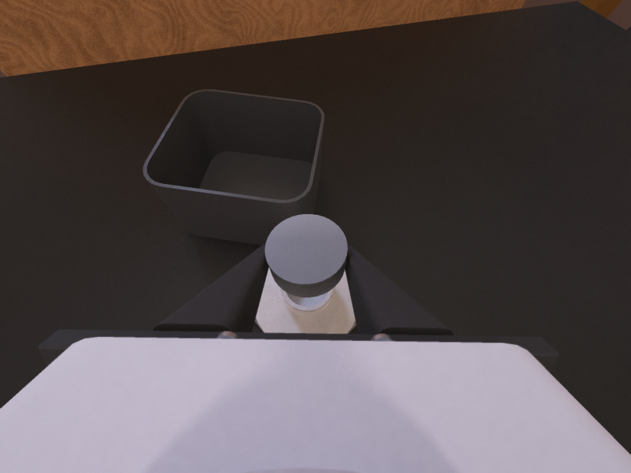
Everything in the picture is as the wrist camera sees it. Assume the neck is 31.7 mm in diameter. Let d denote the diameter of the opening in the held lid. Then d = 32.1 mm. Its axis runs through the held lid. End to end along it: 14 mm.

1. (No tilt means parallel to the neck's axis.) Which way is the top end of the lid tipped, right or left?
It's tipped left.
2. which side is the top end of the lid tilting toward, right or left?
left
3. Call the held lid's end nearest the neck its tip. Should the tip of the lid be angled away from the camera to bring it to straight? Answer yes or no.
yes
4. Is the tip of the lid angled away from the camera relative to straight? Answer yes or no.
no
